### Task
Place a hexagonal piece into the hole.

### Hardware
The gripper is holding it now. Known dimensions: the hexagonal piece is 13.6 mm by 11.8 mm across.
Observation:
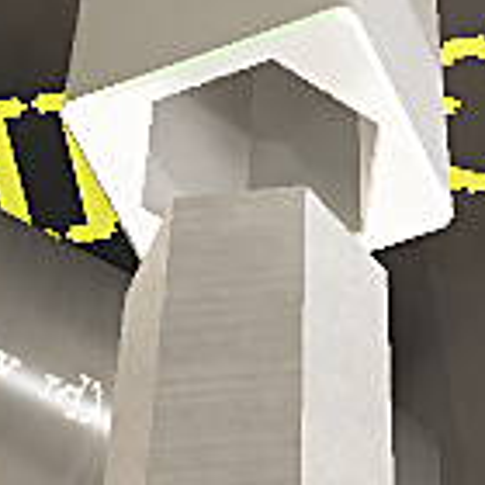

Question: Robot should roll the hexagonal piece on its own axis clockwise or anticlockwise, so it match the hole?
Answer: anticlockwise
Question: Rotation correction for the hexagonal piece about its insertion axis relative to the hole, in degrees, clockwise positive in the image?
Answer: -15.7
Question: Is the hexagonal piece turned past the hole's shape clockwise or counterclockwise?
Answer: clockwise
